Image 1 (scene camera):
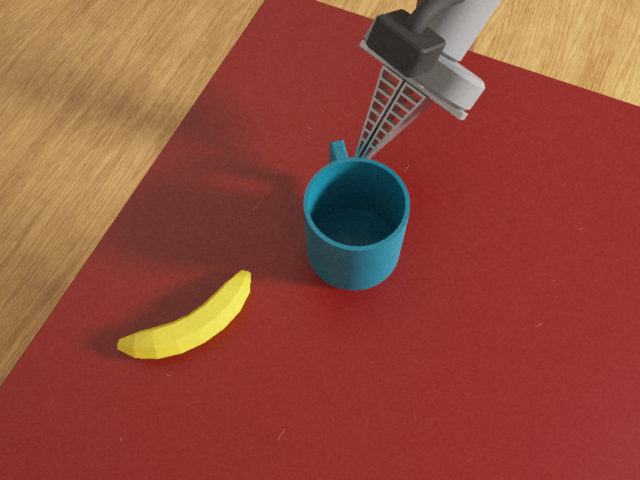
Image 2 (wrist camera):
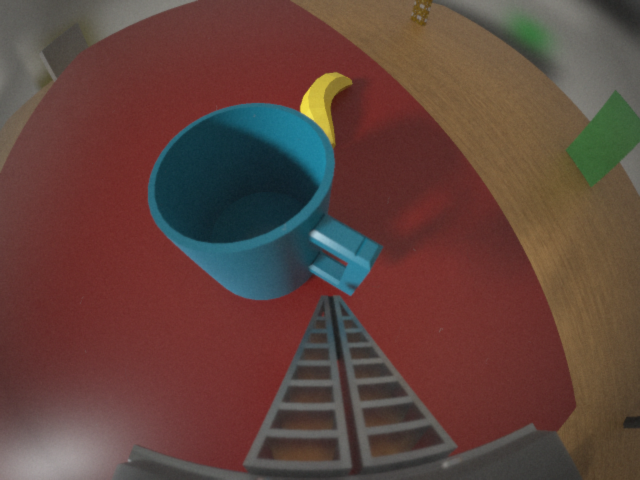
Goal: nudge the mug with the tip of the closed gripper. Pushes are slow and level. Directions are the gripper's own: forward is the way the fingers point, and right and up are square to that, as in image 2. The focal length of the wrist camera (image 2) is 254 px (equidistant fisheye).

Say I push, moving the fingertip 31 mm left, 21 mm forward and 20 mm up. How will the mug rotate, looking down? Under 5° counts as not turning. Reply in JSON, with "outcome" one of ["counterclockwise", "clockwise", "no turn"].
{"outcome": "clockwise"}

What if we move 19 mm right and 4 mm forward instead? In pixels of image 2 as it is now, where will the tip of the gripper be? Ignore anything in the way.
[368, 295]

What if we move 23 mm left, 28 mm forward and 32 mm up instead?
[283, 214]

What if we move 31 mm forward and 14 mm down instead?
[325, 289]

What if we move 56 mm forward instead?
[324, 250]

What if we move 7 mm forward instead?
[329, 291]

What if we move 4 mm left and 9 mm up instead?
[322, 283]

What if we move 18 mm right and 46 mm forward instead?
[353, 257]
